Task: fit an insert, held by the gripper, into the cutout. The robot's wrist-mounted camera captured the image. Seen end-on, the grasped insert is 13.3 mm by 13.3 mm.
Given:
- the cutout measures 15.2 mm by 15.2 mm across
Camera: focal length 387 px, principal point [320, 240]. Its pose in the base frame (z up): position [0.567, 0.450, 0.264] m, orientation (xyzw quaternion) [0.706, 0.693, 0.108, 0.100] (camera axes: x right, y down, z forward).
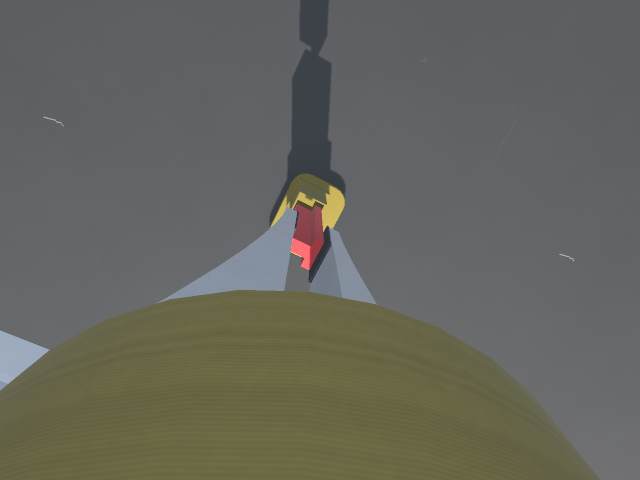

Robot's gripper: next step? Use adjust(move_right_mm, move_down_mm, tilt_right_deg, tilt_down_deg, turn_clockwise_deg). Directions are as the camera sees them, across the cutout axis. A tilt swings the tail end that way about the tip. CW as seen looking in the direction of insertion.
adjust(0.6, 0.5, 0, 0, 0)
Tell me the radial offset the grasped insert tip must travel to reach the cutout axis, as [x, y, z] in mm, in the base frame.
[0.5, 0.6, 0.0]
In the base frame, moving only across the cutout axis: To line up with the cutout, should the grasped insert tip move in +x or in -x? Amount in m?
+x, 0.0005 m
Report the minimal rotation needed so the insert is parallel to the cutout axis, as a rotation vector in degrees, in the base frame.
[0, 0, 0]
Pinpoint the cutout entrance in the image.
[306, 211]
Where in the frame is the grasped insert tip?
[305, 213]
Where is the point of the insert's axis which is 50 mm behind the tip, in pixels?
[302, 238]
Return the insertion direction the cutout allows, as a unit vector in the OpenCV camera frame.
[-0.01, -0.29, 0.96]
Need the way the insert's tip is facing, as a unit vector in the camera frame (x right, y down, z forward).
[-0.01, -0.29, 0.96]
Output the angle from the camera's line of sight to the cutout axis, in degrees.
13°
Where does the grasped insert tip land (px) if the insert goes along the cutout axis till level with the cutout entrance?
[305, 210]
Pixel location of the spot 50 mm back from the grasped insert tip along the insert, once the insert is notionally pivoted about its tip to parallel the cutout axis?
[302, 238]
